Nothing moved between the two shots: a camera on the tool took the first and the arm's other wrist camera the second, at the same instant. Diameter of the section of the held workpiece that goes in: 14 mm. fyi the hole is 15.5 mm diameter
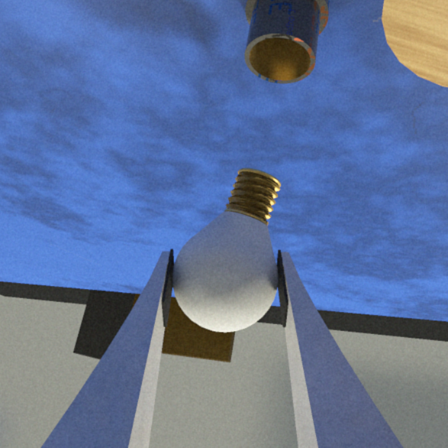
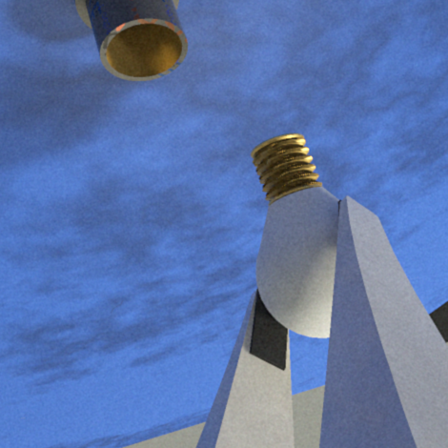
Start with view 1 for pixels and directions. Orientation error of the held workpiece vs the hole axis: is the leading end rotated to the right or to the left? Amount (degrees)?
10 degrees right
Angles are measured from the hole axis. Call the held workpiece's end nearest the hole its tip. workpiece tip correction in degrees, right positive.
-10
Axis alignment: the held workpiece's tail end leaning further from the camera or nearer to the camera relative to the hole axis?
Further
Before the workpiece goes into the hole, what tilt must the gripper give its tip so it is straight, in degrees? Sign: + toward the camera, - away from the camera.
-10°
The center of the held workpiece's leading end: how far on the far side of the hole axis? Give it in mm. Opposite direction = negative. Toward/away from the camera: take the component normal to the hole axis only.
31.7
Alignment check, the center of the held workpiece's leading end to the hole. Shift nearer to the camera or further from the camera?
Nearer
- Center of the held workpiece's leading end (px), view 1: (260, 176)
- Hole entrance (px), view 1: (279, 60)
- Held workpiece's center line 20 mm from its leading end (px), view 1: (238, 239)
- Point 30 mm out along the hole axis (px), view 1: (263, 165)
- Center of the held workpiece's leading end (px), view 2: (276, 144)
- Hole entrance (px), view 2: (145, 51)
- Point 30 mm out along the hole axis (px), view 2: (182, 169)
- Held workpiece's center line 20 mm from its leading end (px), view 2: (305, 222)
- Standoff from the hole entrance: 16.9 mm
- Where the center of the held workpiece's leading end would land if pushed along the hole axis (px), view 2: (254, 91)
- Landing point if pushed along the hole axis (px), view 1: (267, 129)
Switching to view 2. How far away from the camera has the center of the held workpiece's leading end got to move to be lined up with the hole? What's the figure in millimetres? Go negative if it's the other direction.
-24.5
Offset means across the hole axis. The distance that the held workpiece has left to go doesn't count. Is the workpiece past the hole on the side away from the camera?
Yes
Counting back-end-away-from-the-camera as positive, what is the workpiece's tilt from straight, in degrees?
14 degrees
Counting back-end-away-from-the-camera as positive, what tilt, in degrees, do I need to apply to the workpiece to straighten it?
-14 degrees
